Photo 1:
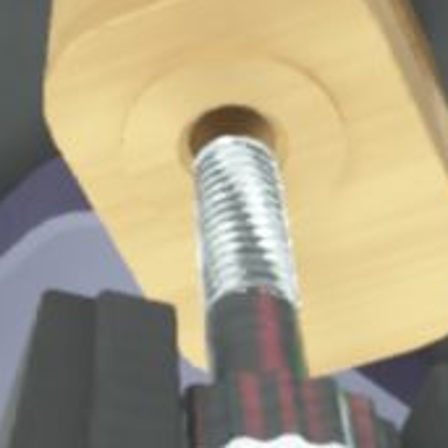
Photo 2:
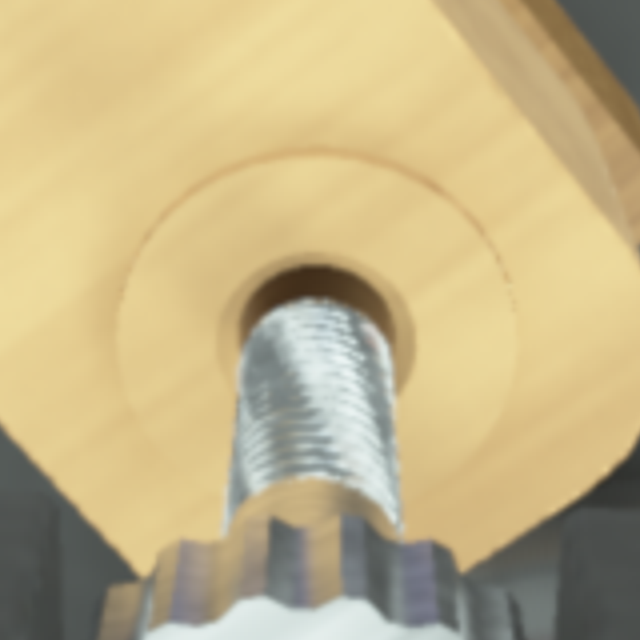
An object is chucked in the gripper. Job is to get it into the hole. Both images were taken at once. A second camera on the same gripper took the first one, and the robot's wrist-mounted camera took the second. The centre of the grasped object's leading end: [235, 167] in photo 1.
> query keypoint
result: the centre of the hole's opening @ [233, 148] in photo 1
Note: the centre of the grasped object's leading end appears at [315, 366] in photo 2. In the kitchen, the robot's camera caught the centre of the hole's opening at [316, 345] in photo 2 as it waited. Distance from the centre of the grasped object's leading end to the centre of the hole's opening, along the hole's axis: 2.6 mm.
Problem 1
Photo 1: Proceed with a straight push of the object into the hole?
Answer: Yes. It's lined up and straight, so guide it straight in.
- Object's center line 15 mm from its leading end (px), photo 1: [248, 290]
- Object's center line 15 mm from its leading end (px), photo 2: [312, 514]
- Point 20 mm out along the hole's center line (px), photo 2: [314, 543]
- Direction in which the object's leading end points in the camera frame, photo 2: [0.04, -0.34, 0.94]
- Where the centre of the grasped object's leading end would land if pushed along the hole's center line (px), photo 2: [316, 344]
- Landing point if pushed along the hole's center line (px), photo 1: [233, 149]
